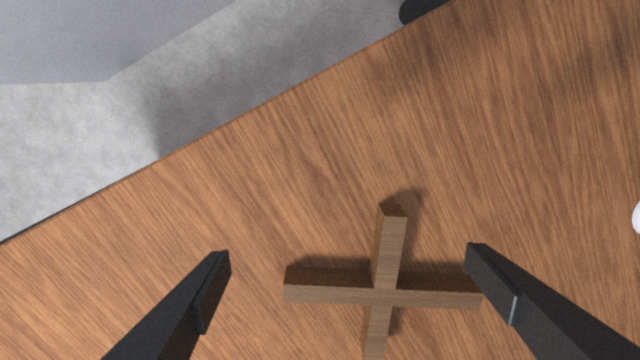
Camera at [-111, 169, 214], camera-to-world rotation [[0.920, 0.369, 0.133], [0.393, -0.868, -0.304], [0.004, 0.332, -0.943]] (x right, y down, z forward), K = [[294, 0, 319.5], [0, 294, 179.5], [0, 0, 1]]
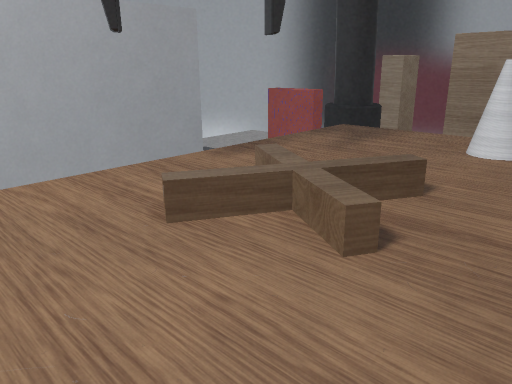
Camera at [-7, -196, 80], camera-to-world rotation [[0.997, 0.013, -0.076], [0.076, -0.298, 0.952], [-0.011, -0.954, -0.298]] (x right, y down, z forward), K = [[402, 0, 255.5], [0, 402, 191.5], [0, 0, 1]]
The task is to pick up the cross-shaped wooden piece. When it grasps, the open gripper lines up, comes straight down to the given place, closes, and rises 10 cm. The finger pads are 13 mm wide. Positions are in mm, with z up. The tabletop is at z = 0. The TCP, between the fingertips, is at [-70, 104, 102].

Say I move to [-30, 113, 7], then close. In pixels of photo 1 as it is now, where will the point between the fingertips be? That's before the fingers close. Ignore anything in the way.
[387, 193]

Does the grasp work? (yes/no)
no
